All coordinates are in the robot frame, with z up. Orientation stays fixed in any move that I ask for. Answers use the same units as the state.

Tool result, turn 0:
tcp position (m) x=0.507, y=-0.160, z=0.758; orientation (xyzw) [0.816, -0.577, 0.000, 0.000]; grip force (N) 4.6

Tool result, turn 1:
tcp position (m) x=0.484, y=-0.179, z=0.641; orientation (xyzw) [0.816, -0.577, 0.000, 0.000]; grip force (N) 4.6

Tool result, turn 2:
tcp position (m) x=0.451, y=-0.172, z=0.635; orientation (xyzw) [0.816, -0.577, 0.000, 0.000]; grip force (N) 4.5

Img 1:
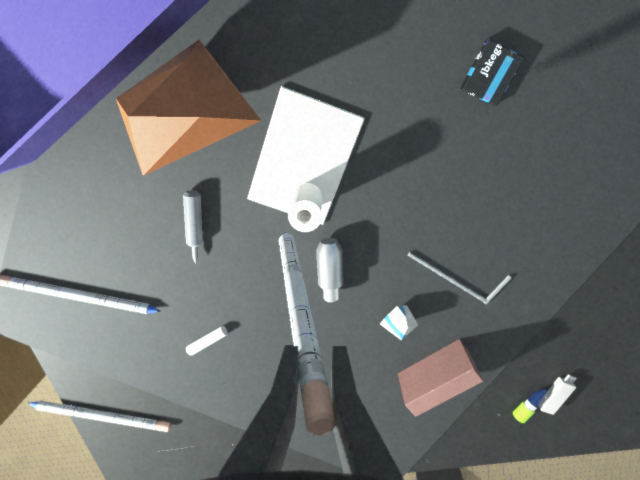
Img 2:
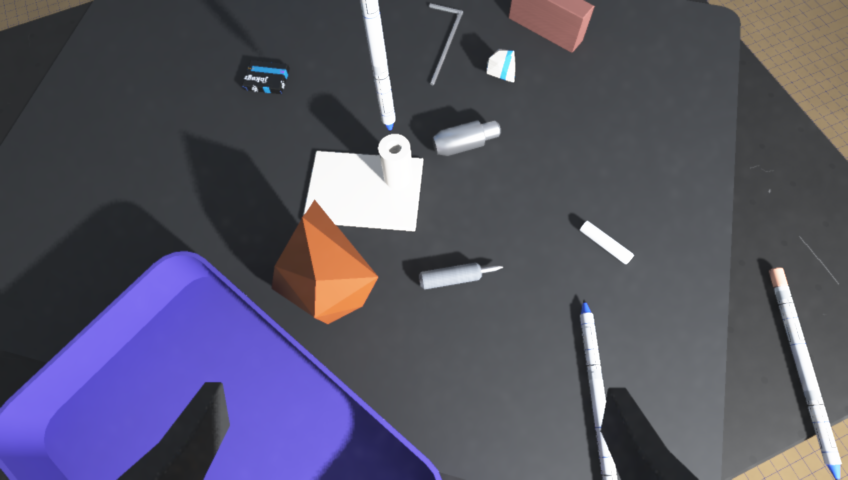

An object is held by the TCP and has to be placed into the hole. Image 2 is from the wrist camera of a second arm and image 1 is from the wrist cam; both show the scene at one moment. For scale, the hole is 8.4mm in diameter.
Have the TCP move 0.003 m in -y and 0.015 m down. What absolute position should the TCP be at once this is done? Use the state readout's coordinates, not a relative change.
x=0.451, y=-0.175, z=0.620
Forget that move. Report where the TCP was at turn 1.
x=0.484, y=-0.179, z=0.641
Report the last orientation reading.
[0.816, -0.577, 0.000, 0.000]
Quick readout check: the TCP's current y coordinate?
-0.172
